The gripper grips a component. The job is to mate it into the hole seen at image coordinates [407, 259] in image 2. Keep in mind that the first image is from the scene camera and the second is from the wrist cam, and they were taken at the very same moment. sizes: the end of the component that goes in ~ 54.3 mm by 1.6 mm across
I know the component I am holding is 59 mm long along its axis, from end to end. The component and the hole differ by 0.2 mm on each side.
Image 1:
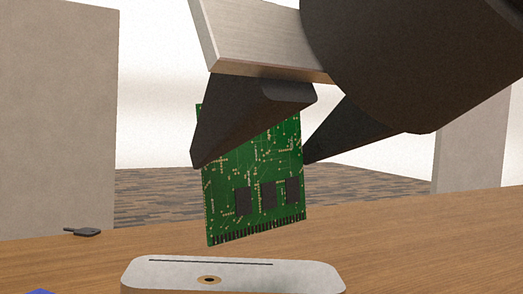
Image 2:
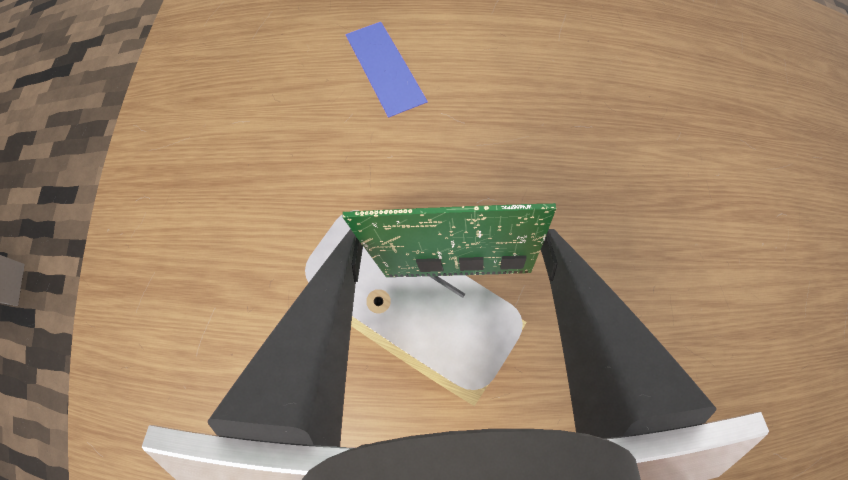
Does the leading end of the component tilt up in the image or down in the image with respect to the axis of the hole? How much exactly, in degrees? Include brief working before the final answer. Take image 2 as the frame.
Leading end at (458, 273)
50 mm back along its center line: (450, 223)
If it were straight, that would be at (471, 234)
The difference has a component of 11.8 px up in the image
At about 3.58 px/mm, that's 11.8 / 3.58 = 3.3 mm
Its top leans asin(3.3 / 50) = 4° that way, so its leading end points down in the image
Answer: 4° down
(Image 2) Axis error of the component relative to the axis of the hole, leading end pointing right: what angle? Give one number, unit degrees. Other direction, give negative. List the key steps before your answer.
Leading end at (458, 273)
50 mm back along its center line: (450, 223)
If it were straight, that would be at (471, 234)
The difference has a component of 20.9 px left
At about 3.73 px/mm, that's 20.9 / 3.73 = 5.6 mm
Its top leans asin(5.6 / 50) = 6° that way, so its leading end points right
Answer: 6
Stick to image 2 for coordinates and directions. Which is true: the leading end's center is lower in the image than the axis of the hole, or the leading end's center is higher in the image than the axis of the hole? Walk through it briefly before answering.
Leading end at (458, 273), hole at (407, 259)
Gap along the axis ≈ 13.6 mm
Pushed straight in, it lands at (455, 280)
Its miss has a component of 21.2 px down in the image
Scale that way ≈ 2.43 px/mm
Offset = 21.2 / 2.43 = 8.7 mm
Answer: Lower
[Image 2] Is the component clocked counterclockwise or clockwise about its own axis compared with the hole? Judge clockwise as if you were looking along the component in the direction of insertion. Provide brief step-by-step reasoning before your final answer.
Across its leading end, its midline runs from (388, 275) to (528, 271)
Matched to the hole, that would run from (400, 239) to (519, 309)
So it's rolled about 33° counterclockwise
Answer: Counterclockwise
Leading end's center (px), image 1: (260, 232)
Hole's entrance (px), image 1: (211, 262)
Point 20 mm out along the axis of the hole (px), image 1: (213, 217)
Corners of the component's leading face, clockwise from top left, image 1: (208, 246), (303, 219), (305, 219), (210, 246)
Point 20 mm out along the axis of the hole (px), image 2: (405, 246)
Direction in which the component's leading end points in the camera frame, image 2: [0.11, 0.34, 0.93]
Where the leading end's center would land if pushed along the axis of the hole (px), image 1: (258, 261)
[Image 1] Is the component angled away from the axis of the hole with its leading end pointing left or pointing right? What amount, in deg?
7° right
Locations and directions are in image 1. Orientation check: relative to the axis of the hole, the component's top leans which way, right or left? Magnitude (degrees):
7° left
